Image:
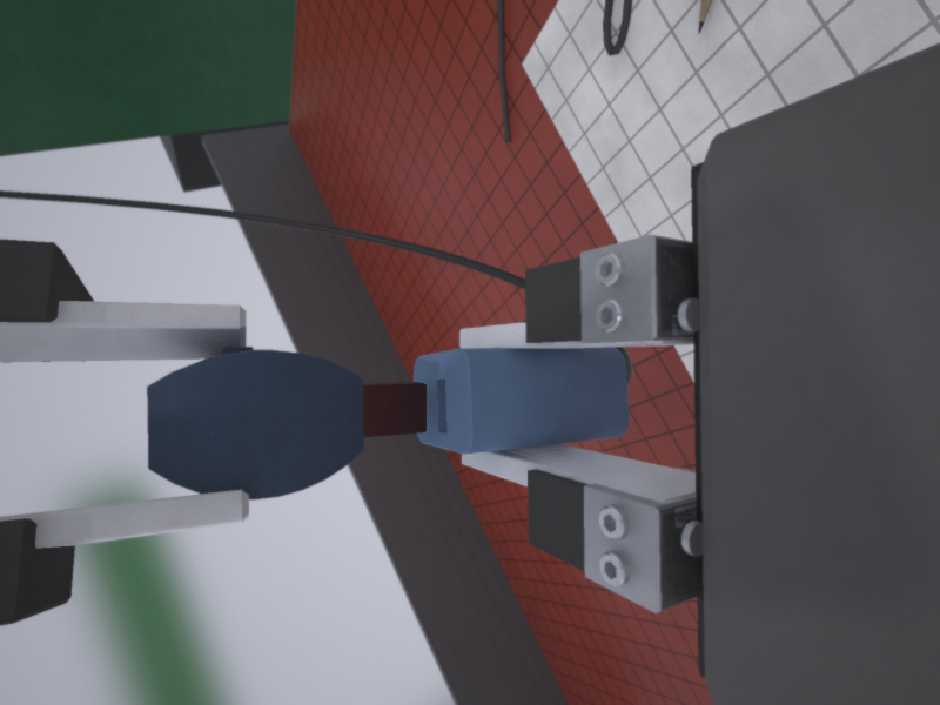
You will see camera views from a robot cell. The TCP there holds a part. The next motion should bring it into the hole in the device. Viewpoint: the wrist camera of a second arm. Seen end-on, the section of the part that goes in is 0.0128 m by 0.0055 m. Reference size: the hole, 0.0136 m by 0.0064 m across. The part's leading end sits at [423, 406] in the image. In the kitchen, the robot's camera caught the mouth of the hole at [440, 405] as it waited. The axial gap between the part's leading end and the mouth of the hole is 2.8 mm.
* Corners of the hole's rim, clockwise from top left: [435, 379], [444, 378], [446, 433], [437, 431]
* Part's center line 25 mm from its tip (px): [325, 412]
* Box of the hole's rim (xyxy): [435, 378, 446, 433]
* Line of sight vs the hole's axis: 68°
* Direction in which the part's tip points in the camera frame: [0.91, -0.01, 0.41]
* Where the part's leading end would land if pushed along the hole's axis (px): [433, 405]
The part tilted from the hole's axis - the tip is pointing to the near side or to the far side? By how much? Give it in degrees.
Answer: 1° to the near side
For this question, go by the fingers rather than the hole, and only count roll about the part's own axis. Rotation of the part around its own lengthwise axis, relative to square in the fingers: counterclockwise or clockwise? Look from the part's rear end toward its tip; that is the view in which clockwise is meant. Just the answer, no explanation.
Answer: Clockwise
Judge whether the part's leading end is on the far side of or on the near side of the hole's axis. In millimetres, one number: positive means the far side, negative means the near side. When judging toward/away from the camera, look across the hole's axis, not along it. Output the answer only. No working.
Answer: 6
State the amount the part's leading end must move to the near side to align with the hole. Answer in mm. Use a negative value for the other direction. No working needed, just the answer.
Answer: 6
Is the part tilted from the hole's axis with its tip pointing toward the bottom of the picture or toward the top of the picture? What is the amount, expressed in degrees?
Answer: 0°
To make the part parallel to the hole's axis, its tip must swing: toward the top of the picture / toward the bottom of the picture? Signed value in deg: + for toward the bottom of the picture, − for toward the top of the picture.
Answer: 0
